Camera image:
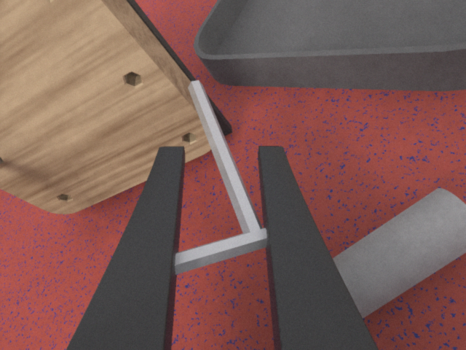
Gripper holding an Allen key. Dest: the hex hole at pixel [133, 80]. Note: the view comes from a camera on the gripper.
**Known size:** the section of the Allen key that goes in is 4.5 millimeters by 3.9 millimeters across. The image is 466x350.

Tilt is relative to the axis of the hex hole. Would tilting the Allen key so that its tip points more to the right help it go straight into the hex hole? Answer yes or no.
yes

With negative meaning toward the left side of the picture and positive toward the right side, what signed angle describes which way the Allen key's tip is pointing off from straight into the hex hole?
-11°

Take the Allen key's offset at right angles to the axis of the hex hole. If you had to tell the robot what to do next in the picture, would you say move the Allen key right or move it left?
I'd say move it left.
